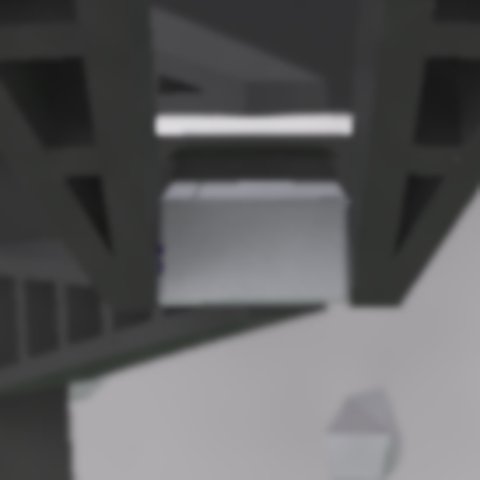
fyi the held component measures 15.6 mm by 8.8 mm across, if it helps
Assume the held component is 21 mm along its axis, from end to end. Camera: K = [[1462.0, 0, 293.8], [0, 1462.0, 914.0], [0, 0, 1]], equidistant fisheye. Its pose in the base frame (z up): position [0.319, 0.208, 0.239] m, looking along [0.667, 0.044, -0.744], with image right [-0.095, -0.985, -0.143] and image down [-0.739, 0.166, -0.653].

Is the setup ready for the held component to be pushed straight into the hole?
Yes. It's lined up and straight, so slide it straight in.
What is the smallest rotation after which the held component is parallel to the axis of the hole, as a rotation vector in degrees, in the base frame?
[0, 0, 0]
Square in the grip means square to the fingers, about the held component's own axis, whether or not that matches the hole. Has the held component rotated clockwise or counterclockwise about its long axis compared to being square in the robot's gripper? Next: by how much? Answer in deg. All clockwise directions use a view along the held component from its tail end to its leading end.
0.0°
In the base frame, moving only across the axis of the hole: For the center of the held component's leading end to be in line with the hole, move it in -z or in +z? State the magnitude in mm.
0.0 mm
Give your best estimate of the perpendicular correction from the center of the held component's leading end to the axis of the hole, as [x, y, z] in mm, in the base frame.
[0.0, 0.0, 0.0]
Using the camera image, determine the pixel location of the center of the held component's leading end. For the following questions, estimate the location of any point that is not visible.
[254, 228]
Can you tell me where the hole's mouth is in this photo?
[254, 205]
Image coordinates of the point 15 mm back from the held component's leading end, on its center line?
[254, 244]
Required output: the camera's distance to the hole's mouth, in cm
16.9 cm
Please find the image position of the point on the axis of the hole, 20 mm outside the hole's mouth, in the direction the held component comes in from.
[254, 220]
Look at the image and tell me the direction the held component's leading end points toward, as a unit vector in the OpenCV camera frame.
[-0.03, -0.53, 0.85]
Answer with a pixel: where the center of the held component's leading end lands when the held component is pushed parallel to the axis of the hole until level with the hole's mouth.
[254, 205]
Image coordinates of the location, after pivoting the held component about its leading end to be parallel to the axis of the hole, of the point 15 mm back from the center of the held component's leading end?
[254, 244]
